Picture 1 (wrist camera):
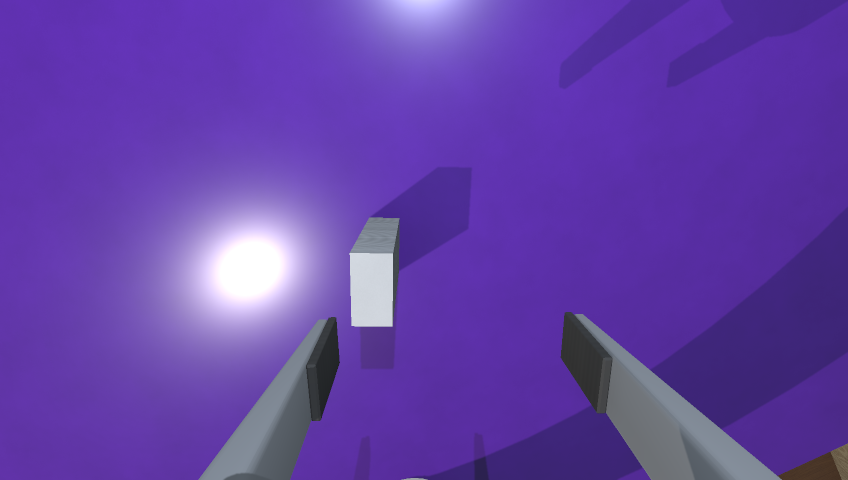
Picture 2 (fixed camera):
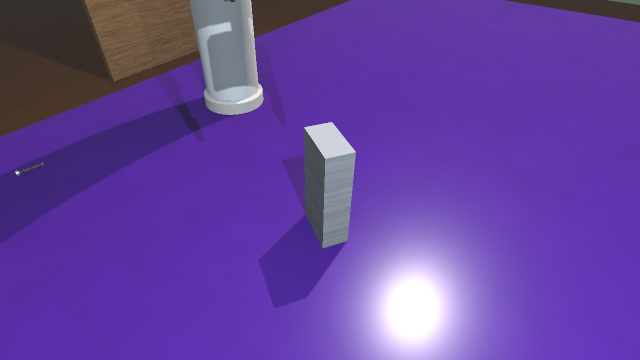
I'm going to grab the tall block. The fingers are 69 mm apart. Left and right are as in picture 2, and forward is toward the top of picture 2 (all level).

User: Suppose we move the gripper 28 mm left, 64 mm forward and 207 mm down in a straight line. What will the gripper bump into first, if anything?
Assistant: The tall block
